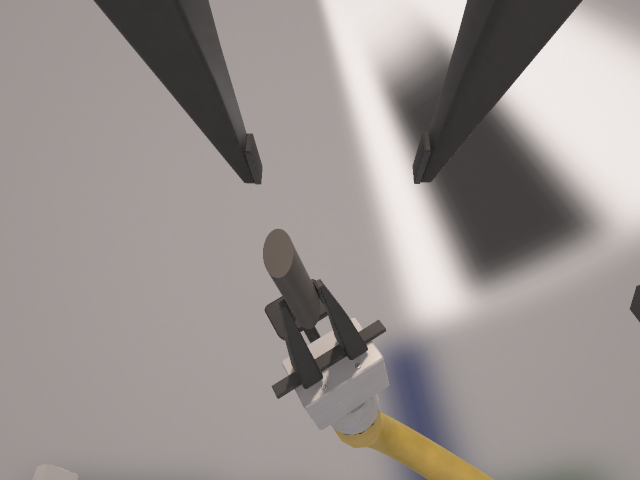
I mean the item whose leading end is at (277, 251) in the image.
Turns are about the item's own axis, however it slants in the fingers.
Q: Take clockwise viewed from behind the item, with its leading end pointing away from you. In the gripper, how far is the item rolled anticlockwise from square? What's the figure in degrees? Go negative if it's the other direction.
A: 19

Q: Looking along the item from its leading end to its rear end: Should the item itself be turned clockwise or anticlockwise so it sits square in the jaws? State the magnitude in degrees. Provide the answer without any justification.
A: anticlockwise, 19°

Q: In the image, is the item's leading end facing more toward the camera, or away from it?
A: toward

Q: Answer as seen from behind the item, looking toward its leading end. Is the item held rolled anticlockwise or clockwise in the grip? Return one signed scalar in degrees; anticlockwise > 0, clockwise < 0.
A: 19
